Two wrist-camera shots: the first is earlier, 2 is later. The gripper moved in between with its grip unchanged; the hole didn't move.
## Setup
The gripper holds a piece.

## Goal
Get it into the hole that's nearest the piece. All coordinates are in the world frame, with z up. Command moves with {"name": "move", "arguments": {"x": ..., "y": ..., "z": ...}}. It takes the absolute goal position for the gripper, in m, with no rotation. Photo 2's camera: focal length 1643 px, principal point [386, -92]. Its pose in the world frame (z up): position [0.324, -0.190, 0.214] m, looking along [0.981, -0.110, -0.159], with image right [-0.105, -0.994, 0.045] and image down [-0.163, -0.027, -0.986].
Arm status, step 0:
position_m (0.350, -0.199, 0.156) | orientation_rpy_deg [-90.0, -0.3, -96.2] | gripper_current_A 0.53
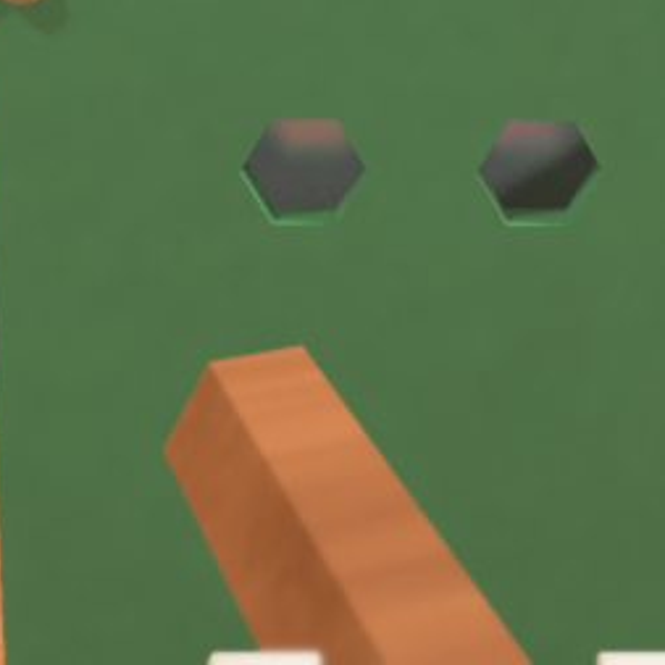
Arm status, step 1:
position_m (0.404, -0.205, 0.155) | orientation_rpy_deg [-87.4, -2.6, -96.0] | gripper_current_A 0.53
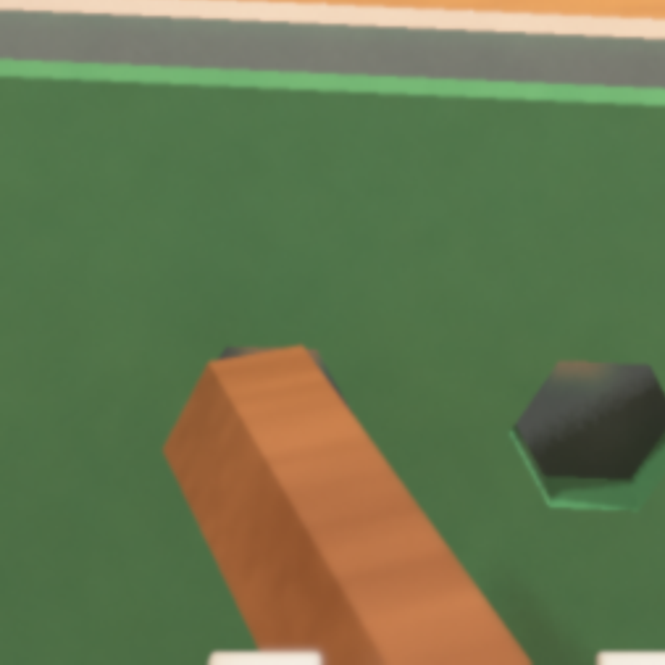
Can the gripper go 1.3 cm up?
{"name": "move", "arguments": {"x": 0.404, "y": -0.205, "z": 0.168}}
